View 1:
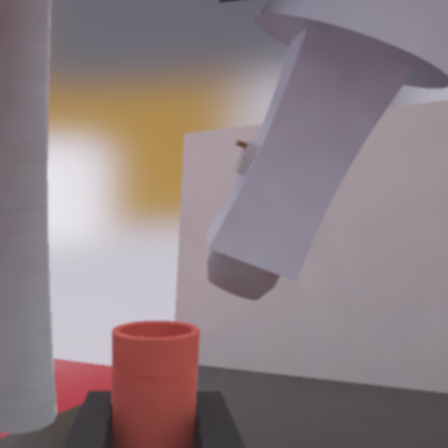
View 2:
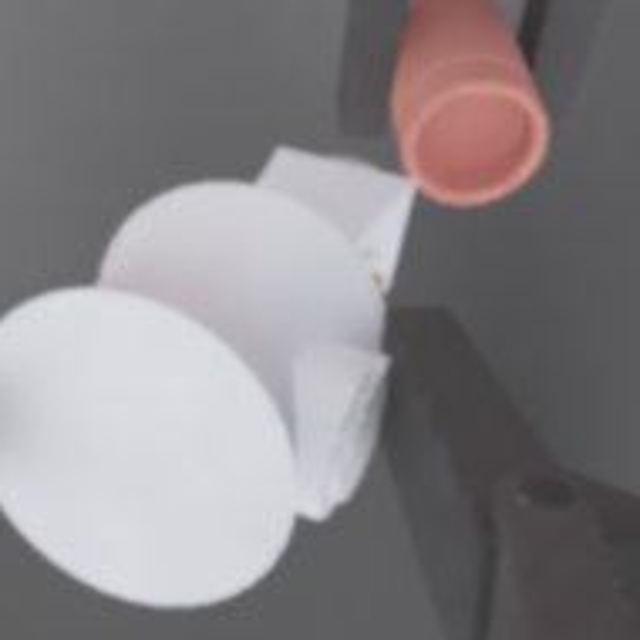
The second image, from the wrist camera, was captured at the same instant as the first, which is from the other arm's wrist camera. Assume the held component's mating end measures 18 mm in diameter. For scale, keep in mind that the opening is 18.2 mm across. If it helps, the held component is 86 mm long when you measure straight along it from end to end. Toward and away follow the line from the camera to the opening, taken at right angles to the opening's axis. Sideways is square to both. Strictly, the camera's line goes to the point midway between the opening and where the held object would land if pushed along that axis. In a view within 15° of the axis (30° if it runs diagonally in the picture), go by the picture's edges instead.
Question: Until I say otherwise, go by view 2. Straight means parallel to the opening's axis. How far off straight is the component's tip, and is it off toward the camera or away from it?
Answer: 14°, away from the camera

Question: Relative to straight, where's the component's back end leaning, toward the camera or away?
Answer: It's leaning toward the camera.

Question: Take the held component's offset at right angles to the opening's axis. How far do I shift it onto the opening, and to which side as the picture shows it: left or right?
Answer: 20.4 mm to the right

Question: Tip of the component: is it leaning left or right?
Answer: Right.

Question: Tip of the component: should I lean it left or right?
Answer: Left.

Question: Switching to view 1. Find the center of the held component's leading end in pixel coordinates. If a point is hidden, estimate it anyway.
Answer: x=233, y=287

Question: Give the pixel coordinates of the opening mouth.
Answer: x=155, y=328

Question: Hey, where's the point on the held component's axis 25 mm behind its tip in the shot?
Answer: x=283, y=185

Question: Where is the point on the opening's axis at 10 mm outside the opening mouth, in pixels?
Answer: x=156, y=288

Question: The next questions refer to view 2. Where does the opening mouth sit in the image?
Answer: x=474, y=145

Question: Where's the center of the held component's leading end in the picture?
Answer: x=348, y=201

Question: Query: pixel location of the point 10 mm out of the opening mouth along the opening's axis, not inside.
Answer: x=482, y=174

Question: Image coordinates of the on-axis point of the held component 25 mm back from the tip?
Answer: x=298, y=257

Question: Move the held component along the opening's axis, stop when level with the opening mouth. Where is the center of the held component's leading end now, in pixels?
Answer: x=346, y=176

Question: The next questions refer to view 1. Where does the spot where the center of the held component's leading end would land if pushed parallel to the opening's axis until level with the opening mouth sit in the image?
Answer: x=230, y=322
